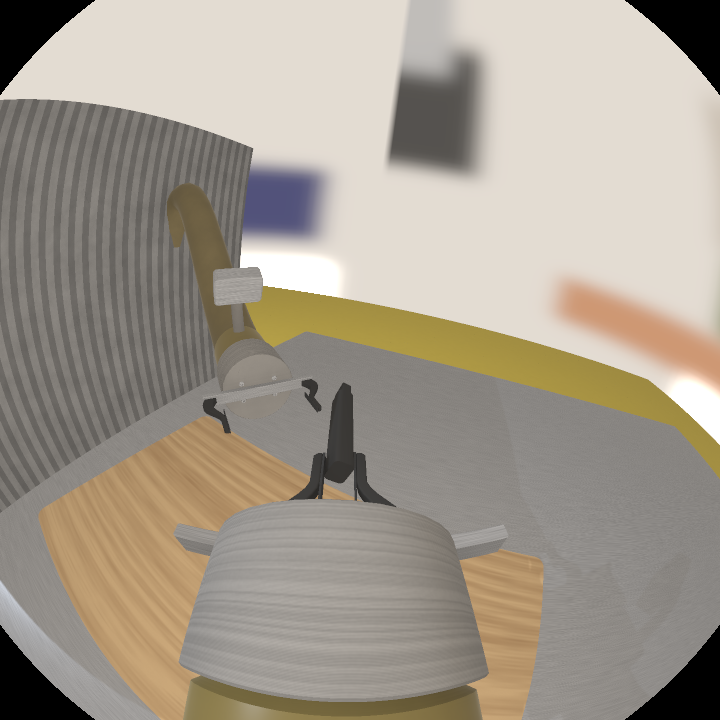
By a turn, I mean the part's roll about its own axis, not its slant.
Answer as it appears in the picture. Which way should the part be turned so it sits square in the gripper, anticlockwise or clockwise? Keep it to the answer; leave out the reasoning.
Anticlockwise
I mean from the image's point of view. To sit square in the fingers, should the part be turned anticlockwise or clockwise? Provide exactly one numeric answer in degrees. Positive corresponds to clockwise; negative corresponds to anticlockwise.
-30
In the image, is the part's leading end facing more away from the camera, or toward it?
Away
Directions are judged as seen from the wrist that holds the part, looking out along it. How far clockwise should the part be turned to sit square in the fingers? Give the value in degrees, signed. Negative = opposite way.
-30
